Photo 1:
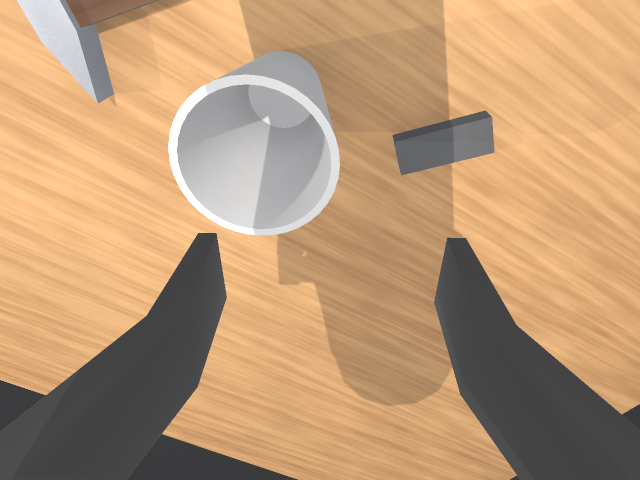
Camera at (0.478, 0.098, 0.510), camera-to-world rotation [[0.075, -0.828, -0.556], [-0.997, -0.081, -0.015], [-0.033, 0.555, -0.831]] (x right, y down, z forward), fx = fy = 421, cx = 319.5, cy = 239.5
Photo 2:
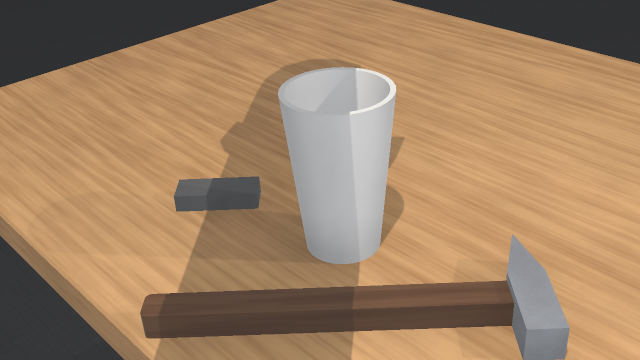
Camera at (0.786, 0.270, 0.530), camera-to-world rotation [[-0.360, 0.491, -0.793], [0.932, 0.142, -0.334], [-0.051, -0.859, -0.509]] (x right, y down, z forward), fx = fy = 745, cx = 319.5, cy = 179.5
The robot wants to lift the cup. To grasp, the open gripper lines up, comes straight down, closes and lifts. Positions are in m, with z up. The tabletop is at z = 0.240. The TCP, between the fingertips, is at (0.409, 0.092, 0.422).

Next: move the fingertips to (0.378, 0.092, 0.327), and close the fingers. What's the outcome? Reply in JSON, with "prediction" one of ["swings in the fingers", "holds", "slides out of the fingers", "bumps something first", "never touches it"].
{"prediction": "bumps something first"}

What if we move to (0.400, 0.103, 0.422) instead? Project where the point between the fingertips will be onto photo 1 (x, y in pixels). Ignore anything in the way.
(288, 292)

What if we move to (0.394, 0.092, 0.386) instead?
(327, 242)

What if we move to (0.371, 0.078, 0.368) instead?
(358, 264)

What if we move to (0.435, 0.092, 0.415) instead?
(340, 170)

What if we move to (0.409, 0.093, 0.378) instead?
(330, 193)

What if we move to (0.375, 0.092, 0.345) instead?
(325, 225)

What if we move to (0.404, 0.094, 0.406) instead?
(323, 251)

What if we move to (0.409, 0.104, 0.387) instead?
(297, 202)
